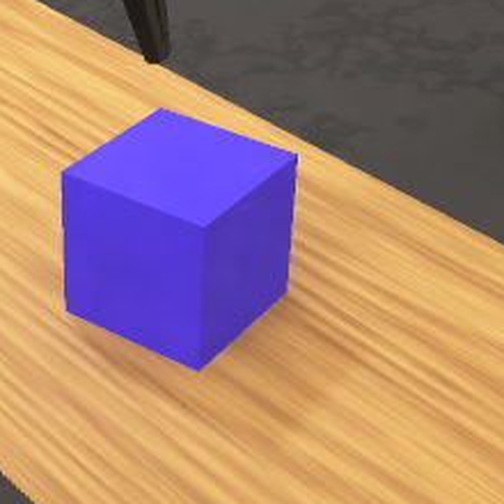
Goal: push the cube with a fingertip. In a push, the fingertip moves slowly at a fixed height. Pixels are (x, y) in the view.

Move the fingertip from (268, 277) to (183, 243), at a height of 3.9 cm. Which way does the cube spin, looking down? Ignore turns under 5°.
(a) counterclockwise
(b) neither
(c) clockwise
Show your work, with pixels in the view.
In the view, it goes mostly left.
The center of mass is at (179, 234). Projected to the push's height, it's at (179, 214).
The push's line passes below the center of mass.
Pushing left, below the center of mass, turns it clockwise.
Answer: c
